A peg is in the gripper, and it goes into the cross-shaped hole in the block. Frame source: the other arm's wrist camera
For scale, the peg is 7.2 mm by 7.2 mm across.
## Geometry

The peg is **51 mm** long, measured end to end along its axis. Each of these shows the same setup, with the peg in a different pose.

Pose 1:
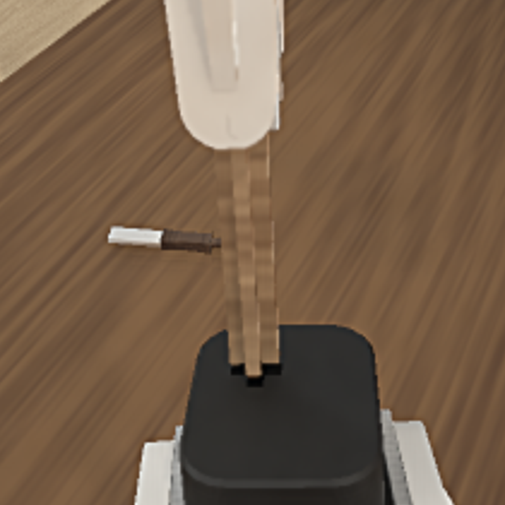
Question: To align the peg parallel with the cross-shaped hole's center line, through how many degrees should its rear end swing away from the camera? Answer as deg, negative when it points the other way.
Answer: 0

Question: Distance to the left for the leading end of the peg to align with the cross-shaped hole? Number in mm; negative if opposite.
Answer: -0.1

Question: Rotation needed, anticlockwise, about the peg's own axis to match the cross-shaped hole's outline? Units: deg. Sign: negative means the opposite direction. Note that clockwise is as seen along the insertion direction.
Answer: 0

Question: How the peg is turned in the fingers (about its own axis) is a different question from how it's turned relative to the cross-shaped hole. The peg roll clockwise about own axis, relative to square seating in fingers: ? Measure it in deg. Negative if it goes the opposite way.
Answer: 0

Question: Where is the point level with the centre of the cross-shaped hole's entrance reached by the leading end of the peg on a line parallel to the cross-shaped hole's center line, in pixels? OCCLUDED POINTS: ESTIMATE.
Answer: (255, 369)

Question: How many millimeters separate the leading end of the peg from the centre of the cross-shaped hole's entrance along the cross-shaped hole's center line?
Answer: 1.6 mm

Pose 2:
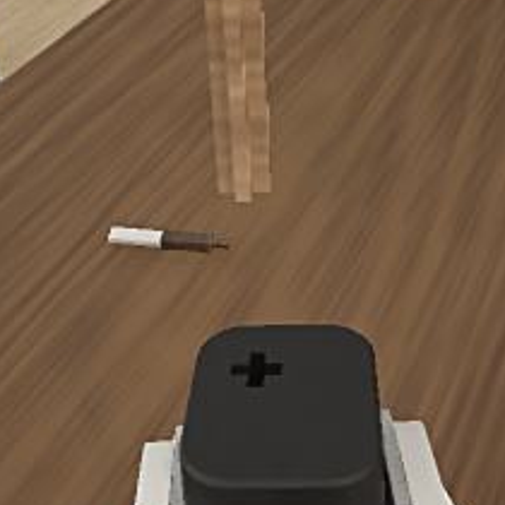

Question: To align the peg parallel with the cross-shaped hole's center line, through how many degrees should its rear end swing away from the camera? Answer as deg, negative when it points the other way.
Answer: 0

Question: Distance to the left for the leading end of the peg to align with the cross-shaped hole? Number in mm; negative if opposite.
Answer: 0.0

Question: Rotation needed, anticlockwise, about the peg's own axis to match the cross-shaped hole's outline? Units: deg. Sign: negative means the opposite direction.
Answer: 0

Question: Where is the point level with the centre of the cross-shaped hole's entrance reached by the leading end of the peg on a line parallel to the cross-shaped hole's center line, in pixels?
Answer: (256, 369)

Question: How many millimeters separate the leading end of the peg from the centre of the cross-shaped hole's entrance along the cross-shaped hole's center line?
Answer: 29.6 mm

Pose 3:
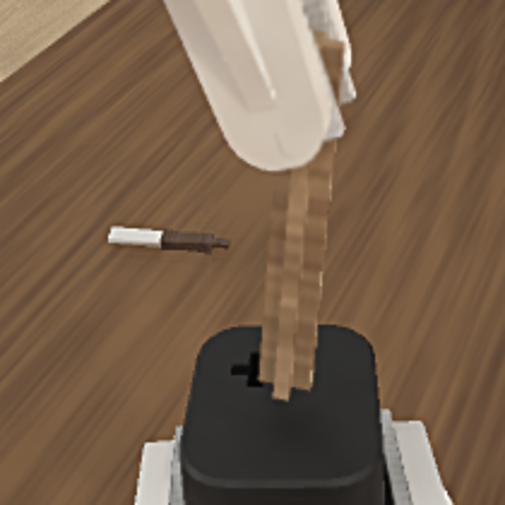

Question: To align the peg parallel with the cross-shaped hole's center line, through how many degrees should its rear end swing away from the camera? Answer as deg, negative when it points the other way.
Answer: +3

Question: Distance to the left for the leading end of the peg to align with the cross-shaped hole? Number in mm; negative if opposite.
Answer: +4.1

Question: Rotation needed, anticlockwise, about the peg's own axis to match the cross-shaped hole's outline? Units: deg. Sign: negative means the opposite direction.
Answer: +9

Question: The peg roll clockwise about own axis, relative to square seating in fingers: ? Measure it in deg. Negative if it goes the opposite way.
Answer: -1

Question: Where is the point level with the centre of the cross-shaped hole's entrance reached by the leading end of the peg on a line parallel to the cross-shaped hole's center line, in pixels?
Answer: (286, 404)

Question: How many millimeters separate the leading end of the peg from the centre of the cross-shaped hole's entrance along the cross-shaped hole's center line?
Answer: 3.9 mm

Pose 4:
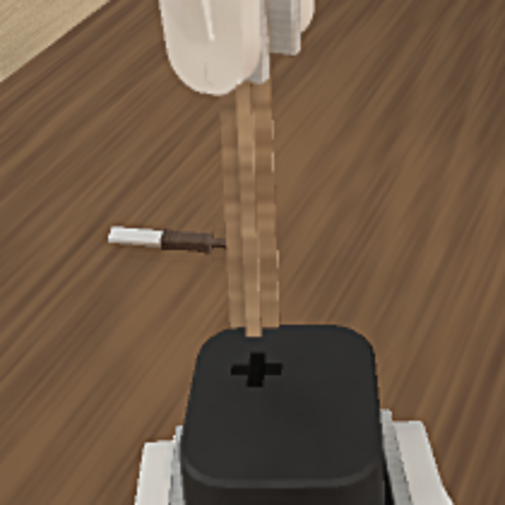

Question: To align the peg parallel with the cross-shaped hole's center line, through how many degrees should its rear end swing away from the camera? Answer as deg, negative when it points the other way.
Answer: -8

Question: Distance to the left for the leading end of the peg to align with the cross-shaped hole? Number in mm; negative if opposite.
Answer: +0.2

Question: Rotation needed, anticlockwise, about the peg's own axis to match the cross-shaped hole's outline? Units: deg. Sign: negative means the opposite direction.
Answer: -1

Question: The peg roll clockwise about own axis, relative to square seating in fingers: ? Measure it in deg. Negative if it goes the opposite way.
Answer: -26

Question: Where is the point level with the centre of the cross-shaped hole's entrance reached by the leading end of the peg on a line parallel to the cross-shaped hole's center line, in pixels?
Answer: (257, 362)

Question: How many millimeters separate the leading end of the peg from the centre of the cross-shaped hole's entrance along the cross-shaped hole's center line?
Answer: 6.5 mm

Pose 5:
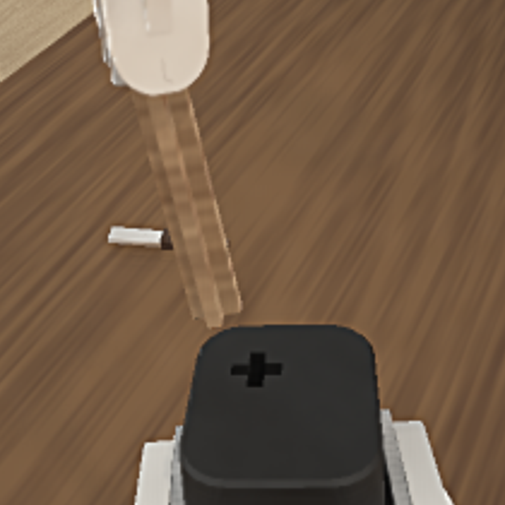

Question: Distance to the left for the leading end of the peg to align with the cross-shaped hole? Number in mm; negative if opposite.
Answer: -5.1

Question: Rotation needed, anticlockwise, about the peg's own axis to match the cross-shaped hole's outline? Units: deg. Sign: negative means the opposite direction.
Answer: 0

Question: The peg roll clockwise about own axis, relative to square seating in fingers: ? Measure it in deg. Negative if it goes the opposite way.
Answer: +20

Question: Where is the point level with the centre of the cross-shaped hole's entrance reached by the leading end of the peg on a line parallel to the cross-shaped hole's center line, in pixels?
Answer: (221, 362)

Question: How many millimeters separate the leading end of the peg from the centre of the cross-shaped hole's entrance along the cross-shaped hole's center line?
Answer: 8.8 mm

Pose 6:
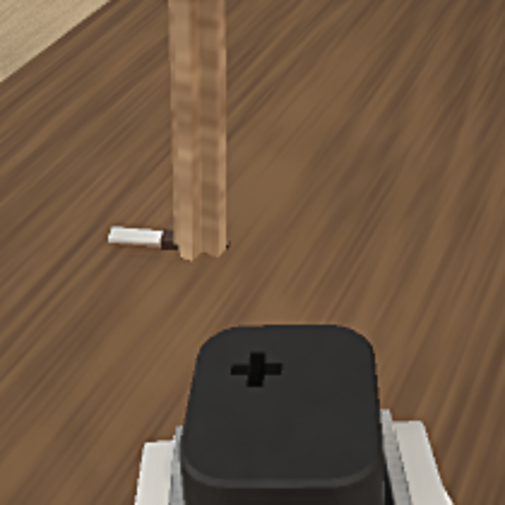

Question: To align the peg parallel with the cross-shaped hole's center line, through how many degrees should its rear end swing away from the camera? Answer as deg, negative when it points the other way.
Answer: +1

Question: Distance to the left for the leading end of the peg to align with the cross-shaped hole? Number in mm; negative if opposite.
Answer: -6.9

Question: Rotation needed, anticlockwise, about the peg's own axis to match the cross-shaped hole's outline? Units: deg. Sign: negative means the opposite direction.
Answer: +24

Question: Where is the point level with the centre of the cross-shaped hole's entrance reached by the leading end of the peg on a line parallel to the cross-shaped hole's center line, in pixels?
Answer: (210, 373)

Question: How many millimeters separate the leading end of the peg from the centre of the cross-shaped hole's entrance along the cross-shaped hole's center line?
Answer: 21.2 mm

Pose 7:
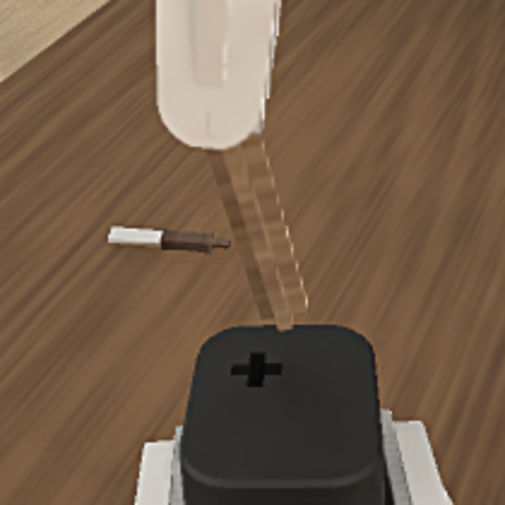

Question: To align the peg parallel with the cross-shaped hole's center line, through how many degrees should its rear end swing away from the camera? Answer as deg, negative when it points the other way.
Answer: +14

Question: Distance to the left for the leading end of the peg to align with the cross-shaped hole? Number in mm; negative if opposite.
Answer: +4.8

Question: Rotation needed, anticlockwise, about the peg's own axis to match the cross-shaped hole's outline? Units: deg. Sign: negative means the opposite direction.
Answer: -3

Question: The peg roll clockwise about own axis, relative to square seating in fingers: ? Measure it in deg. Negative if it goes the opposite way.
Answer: -3

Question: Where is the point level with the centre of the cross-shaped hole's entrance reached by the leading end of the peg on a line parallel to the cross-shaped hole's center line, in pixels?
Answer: (287, 350)

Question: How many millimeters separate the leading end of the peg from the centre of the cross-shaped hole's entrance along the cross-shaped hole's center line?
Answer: 7.0 mm

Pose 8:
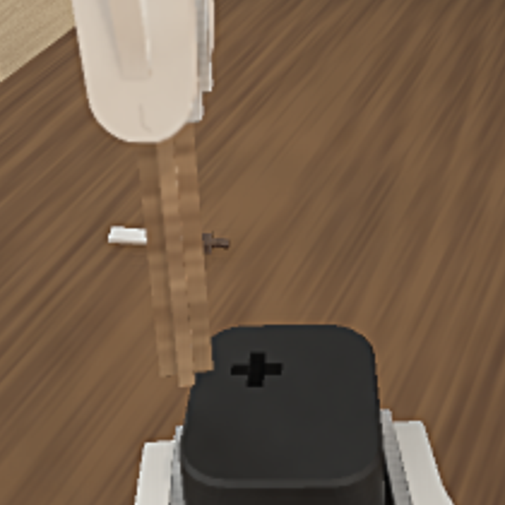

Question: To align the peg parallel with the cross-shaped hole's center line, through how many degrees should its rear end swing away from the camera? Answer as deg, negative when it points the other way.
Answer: 0

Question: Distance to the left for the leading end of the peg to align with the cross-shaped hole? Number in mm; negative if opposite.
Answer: -10.0

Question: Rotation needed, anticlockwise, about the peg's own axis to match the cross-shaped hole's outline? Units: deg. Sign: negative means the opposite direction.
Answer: -10

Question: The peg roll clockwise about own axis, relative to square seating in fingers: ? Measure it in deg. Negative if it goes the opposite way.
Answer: -10

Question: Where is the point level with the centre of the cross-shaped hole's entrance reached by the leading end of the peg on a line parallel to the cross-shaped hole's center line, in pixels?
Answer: (190, 406)

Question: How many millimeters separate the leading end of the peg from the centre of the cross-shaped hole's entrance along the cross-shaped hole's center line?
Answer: 6.3 mm
